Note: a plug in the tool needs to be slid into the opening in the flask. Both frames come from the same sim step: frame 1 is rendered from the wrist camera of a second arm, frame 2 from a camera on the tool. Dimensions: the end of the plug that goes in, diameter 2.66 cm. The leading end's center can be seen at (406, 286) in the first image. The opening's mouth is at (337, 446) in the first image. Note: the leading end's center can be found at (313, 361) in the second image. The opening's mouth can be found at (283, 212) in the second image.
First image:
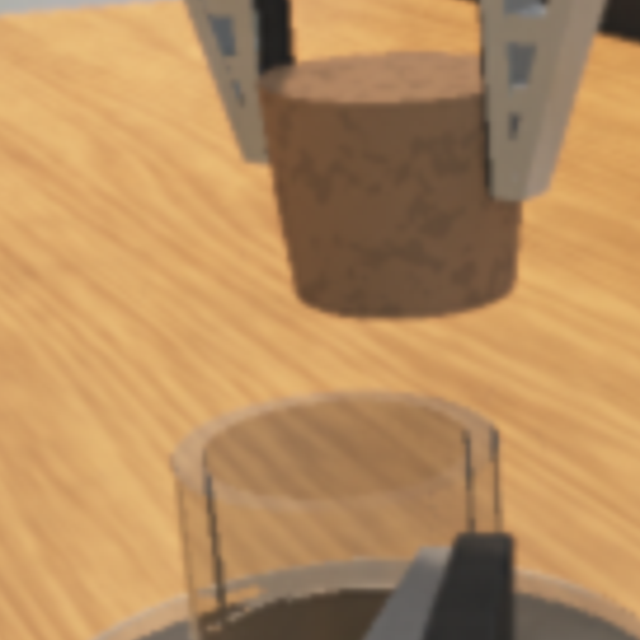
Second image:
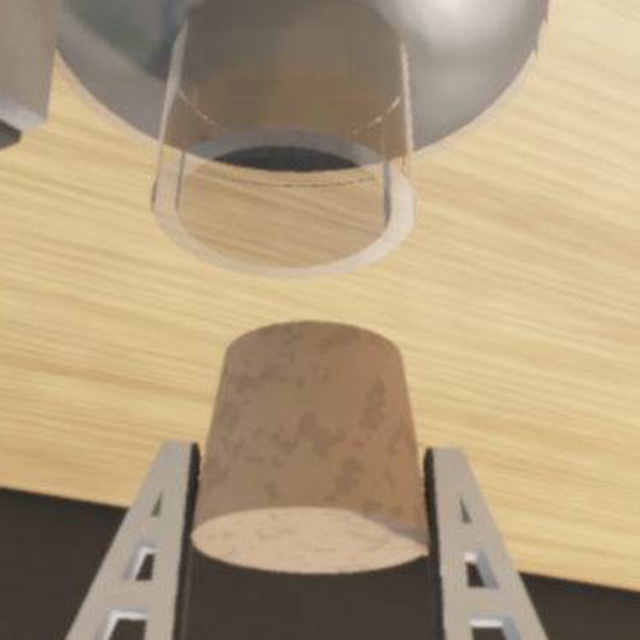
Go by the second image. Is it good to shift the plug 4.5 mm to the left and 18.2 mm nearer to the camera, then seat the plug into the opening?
Yes. It's already straight, so go ahead.
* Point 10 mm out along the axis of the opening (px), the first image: (330, 354)
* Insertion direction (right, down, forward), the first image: [0.01, 0.93, 0.38]
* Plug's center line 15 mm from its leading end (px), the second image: (311, 474)
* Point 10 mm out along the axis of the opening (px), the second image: (280, 282)
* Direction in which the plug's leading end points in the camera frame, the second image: [0.02, -0.79, 0.61]
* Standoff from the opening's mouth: 11.7 mm
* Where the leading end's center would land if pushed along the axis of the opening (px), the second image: (314, 285)
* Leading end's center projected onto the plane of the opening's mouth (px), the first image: (412, 386)
